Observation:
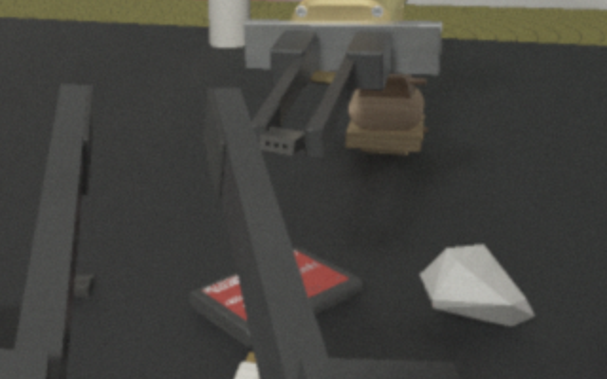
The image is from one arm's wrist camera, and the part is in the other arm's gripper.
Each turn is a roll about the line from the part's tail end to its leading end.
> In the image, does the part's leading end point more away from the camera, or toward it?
toward
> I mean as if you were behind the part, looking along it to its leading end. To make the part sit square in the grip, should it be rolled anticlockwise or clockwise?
clockwise
